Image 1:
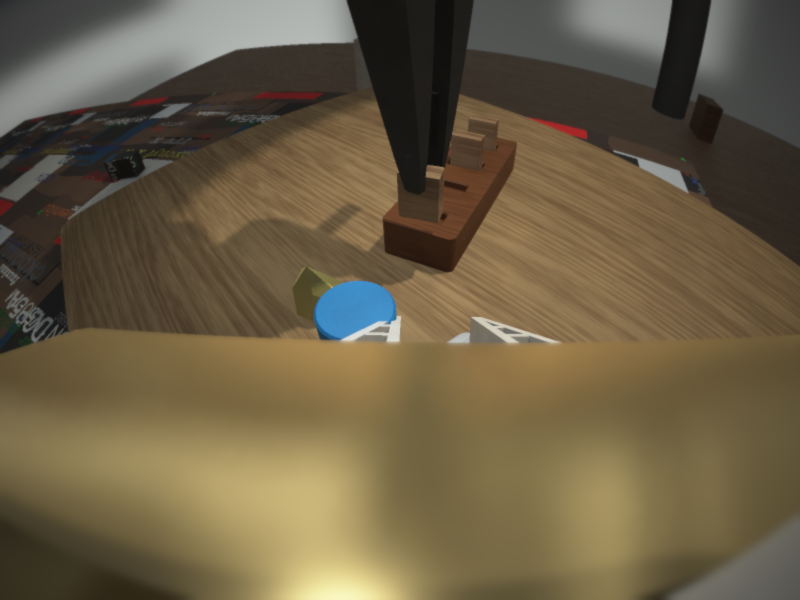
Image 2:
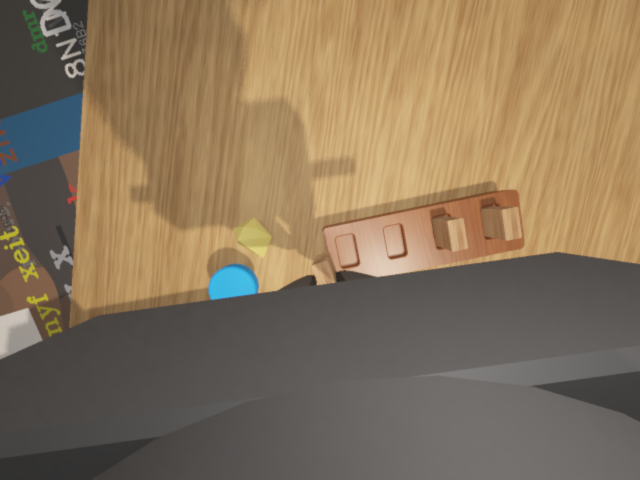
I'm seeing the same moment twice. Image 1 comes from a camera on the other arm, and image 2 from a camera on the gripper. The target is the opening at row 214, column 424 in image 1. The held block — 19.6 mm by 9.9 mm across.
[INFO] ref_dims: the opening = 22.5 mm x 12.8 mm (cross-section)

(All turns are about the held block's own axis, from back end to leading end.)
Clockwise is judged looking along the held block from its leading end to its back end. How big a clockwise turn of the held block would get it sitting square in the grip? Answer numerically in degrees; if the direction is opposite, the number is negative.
-12

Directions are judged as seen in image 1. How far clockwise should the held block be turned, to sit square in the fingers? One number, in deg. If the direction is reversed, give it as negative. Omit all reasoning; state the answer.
12

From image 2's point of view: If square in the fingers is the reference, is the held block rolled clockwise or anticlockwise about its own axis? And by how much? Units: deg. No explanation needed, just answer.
anticlockwise, 12°

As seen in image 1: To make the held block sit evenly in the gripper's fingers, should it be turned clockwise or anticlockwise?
clockwise
